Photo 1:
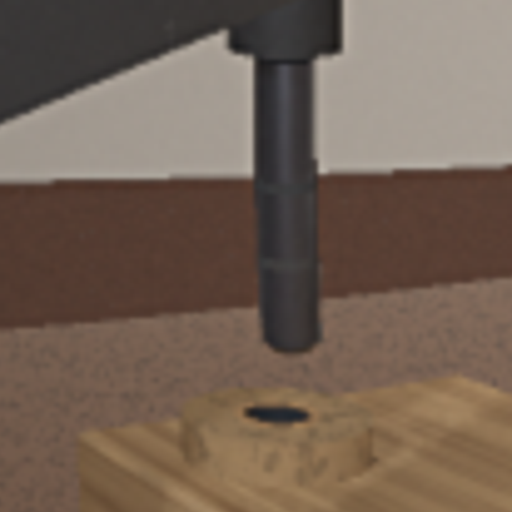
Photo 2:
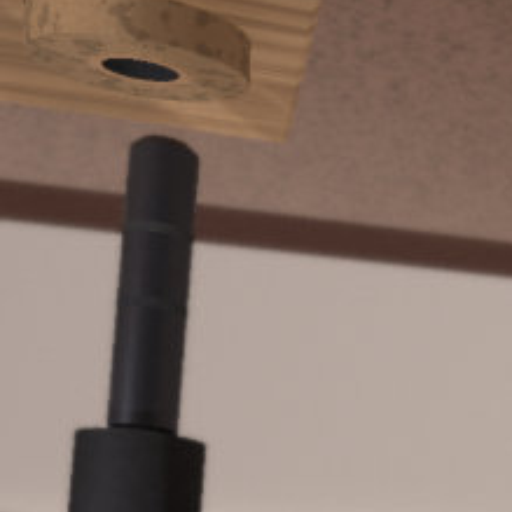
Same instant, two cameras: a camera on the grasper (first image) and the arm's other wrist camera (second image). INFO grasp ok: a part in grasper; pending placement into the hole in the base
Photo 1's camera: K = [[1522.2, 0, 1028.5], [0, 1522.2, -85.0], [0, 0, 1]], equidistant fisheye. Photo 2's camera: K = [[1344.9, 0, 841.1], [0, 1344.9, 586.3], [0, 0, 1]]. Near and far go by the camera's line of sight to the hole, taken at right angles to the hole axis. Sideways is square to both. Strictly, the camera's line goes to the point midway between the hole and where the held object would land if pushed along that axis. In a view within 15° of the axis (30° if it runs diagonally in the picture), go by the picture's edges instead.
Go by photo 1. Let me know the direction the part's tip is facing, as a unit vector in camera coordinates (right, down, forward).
[-0.07, 1.00, 0.06]
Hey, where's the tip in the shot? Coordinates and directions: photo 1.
[292, 347]
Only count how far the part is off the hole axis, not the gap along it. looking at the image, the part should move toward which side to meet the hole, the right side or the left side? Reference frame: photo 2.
the left side
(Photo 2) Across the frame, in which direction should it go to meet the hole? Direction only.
left
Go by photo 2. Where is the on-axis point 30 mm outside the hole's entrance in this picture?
[134, 379]
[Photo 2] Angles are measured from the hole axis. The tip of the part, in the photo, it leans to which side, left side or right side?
right
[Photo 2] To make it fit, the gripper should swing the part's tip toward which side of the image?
Left
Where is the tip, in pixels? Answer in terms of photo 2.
[165, 143]
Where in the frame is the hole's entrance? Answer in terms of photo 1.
[277, 414]
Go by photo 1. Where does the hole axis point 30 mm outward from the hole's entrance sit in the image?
[284, 110]
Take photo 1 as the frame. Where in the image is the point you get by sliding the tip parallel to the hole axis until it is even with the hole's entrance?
[292, 404]
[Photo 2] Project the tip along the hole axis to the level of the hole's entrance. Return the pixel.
[166, 83]
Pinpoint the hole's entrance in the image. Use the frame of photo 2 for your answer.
[140, 69]
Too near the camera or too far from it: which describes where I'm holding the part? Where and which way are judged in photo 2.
Too far from it.
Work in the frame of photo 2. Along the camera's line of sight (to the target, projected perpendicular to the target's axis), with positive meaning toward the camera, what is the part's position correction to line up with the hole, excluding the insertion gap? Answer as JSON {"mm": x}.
{"mm": 3.3}
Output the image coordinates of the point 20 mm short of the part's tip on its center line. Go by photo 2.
[149, 339]
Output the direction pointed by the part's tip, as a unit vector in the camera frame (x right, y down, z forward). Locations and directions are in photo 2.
[0.04, -1.00, 0.08]
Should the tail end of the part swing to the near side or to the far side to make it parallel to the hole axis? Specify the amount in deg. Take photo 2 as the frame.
Far side, 6.1°
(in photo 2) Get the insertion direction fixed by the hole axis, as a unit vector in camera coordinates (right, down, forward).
[0.04, -1.00, -0.04]
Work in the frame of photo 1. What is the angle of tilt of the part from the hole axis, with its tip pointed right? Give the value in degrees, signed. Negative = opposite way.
+3.5
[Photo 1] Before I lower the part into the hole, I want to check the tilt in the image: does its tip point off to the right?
Yes
